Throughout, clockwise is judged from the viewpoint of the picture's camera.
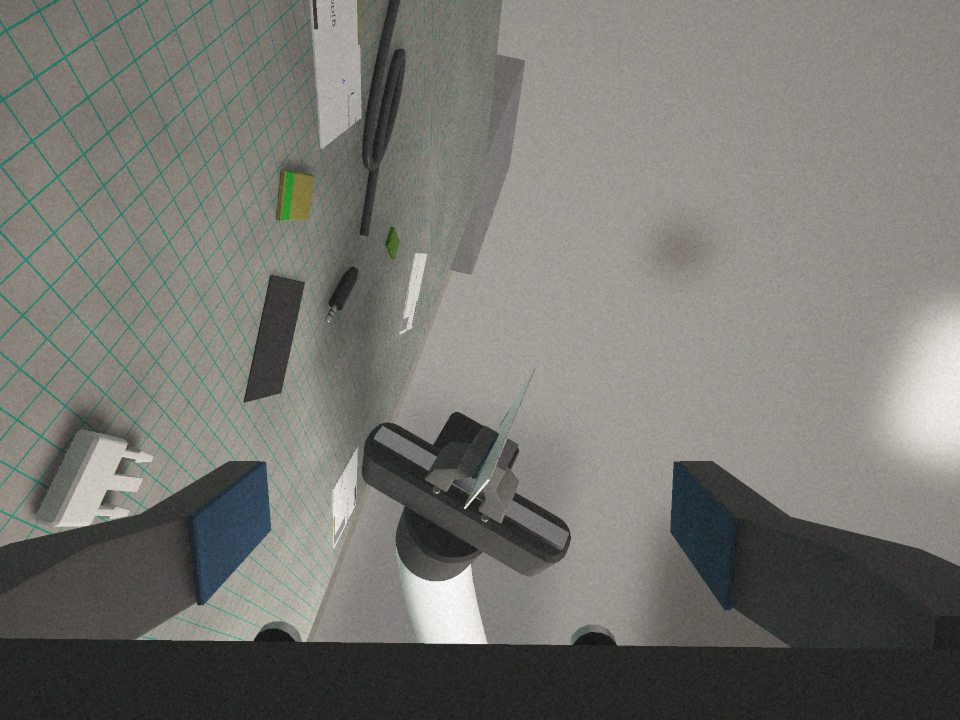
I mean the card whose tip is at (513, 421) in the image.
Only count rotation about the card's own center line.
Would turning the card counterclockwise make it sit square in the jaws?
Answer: no
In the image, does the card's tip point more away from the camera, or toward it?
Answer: toward
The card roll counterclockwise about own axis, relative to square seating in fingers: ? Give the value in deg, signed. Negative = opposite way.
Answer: 5
